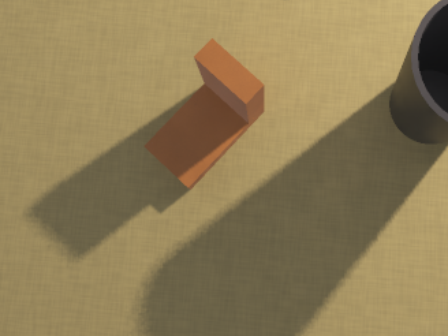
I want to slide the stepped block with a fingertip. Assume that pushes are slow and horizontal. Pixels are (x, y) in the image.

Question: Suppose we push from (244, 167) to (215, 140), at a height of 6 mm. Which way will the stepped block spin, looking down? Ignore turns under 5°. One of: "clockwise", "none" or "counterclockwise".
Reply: clockwise
